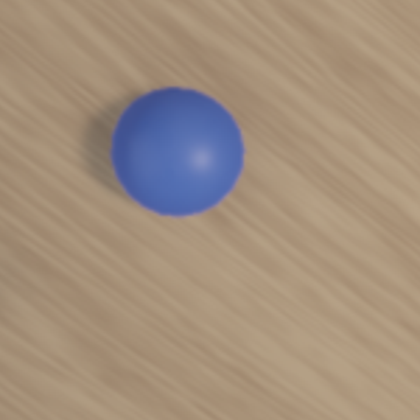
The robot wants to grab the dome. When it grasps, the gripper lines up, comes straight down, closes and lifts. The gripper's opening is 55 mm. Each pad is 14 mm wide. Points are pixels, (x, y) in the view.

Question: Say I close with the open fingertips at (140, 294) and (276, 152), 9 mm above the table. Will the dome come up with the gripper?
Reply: No.
